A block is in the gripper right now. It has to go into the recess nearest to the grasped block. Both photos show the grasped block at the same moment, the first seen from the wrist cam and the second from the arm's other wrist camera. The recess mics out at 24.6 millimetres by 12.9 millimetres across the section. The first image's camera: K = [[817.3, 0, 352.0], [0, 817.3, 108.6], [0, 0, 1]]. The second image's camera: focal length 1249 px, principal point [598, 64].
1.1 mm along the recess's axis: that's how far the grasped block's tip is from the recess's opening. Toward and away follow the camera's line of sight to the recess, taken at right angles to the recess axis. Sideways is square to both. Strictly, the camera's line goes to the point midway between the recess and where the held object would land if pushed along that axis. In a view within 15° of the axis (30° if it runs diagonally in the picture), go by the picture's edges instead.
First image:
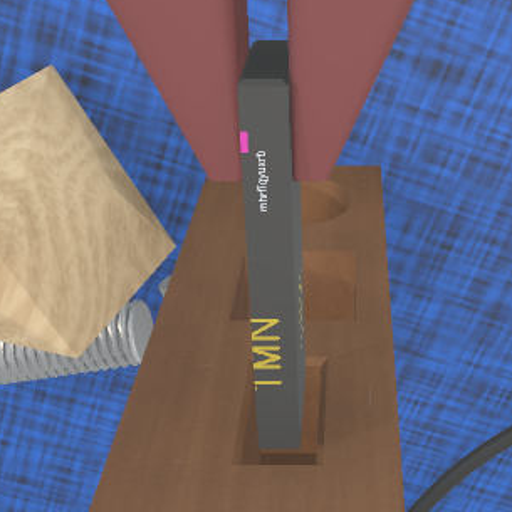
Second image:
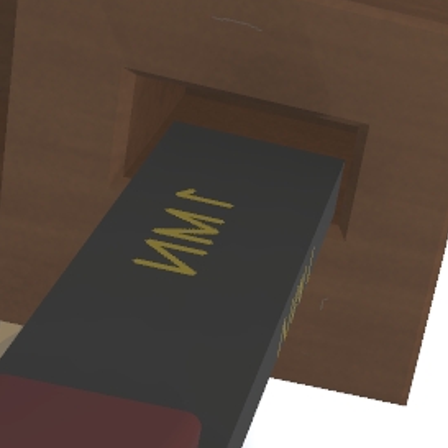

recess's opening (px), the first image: [283, 406]
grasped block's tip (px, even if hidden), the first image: [283, 411]
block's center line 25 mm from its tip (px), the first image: [278, 296]
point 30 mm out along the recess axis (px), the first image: [277, 268]
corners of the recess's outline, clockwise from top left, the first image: [255, 361], [321, 361], [315, 459], [239, 459]
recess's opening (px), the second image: [236, 156]
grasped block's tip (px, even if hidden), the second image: [257, 164]
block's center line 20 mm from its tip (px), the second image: [204, 261]
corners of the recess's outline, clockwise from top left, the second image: [132, 79], [356, 131], [336, 230], [119, 181]
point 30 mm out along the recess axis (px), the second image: [146, 310]
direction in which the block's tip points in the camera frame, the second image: [0.00, -0.39, 0.92]
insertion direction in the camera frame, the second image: [0.00, -0.39, 0.92]
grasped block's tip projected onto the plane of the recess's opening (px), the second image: [260, 159]
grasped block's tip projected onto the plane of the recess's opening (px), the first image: [283, 416]
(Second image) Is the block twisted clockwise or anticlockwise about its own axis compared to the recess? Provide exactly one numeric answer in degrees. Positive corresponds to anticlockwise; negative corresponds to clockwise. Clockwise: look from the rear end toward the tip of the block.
0.0
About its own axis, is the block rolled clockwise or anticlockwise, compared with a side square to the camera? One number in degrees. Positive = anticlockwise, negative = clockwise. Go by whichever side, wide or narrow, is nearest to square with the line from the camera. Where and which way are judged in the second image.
16.1
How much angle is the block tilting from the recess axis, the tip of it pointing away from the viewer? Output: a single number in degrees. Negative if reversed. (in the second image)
0.0
